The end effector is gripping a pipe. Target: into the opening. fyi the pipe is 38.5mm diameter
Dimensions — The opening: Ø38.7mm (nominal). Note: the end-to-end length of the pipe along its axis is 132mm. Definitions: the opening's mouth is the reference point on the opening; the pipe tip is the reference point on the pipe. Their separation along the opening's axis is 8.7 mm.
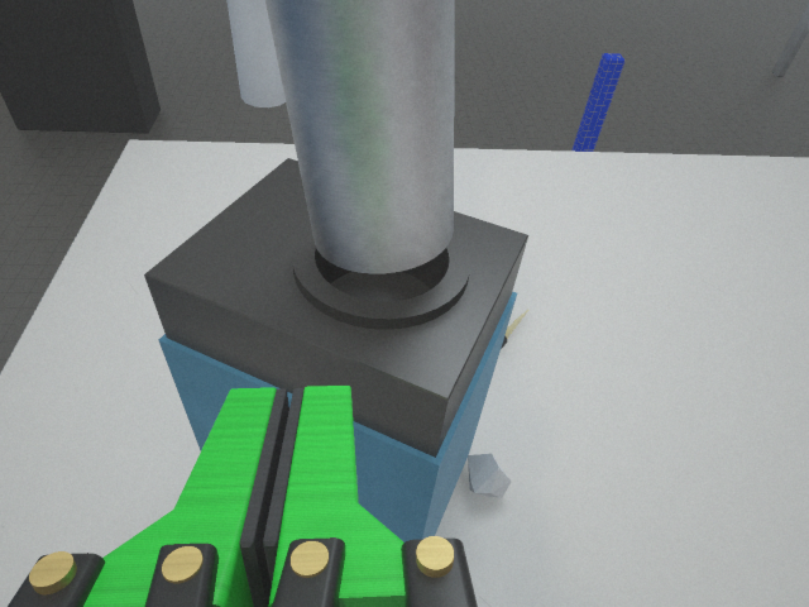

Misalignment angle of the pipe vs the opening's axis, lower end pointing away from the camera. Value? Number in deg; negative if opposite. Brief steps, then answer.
If it were straight, the pipe would be seen about 52° from end-on
It's seen about 56° from end-on
Its upper end leans 56 - 52 = 4° further from the camera, so its lower end points nearer to the camera
Answer: -4
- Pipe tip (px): (383, 229)
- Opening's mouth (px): (382, 254)
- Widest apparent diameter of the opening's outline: 134 px
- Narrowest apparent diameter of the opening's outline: 87 px
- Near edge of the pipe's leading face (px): (380, 273)
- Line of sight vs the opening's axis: 50°
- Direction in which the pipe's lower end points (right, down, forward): [0.06, 0.74, 0.67]
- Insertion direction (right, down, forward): [-0.07, 0.70, 0.71]
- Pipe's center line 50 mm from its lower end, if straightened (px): (393, 41)
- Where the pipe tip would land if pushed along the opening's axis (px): (382, 253)
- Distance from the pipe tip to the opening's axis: 0.0 mm
